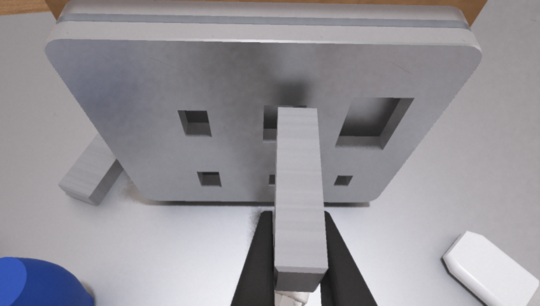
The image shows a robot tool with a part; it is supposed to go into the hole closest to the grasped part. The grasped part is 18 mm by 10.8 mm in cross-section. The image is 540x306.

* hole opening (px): [283, 125]
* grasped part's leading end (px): [294, 126]
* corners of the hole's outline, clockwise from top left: [264, 105], [306, 105], [299, 143], [262, 142]
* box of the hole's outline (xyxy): [262, 105, 306, 143]
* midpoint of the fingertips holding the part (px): [294, 213]
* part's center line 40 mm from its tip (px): [297, 258]
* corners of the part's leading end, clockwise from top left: [281, 107], [313, 108], [306, 143], [278, 142]
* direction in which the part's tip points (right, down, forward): [0.04, -0.82, 0.57]
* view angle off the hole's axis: 53°
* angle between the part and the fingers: 3°
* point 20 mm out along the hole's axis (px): [285, 179]
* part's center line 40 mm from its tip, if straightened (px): [303, 261]
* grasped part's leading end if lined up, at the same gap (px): [283, 139]
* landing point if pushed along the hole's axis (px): [293, 112]
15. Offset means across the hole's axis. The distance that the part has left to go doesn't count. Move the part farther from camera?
Yes
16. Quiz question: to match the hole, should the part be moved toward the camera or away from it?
Away from it
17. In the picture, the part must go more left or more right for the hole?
More left
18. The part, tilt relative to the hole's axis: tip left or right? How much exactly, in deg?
right, 2°
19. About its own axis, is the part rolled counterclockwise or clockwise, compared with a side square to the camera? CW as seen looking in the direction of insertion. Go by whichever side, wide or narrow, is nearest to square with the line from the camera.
clockwise
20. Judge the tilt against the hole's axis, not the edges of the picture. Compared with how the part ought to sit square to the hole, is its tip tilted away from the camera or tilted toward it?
Away from the camera
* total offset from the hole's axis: 7.4 mm
